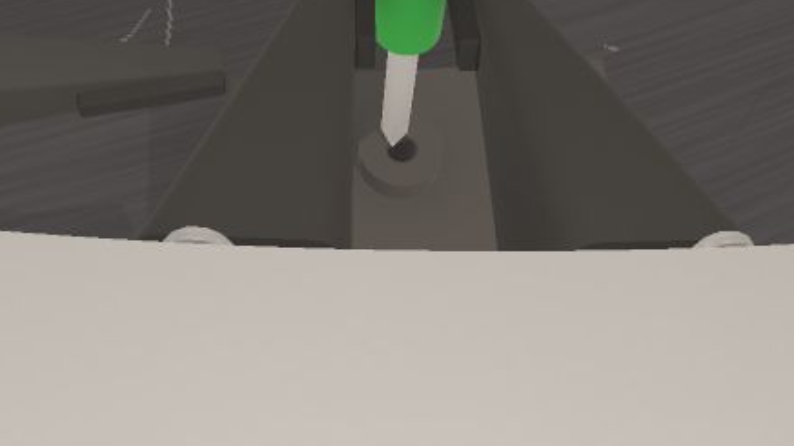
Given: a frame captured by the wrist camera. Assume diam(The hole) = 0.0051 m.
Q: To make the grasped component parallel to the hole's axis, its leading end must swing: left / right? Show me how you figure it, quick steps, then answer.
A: Leading end at (392, 144)
30 mm back along its center line: (403, 51)
If it were straight, that would be at (408, 52)
The difference has a component of 5.5 px left
At about 6.92 px/mm, that's 5.5 / 6.92 = 0.8 mm
Its rear end leans asin(0.8 / 30) = 2° that way, so its leading end points right
=> left
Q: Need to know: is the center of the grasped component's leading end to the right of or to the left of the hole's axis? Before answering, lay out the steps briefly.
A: Leading end at (392, 144), hole at (401, 147)
Gap along the axis ≈ 1.1 mm
Pushed straight in, it lands at (392, 147)
Its miss has a component of 9.2 px left
Scale that way ≈ 5.82 px/mm
Offset = 9.2 / 5.82 = 1.6 mm
=> left
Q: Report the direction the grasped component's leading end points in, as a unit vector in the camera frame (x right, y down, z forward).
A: [-0.02, 0.56, 0.83]
